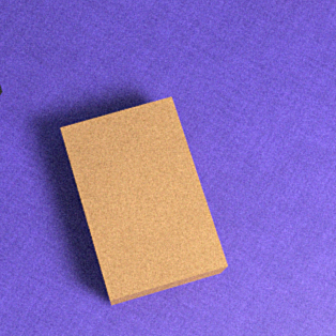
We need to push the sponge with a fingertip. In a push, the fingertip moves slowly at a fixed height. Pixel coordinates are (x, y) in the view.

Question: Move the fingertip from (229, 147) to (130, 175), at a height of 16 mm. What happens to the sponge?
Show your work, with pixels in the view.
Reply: In the view, it goes mostly left.
The center of mass is at (141, 201).
The push's line passes above the center of mass.
Pushing left, above the center of mass, turns it counterclockwise.
Answer: It slides, and turns counterclockwise by about 30° (seen from above).
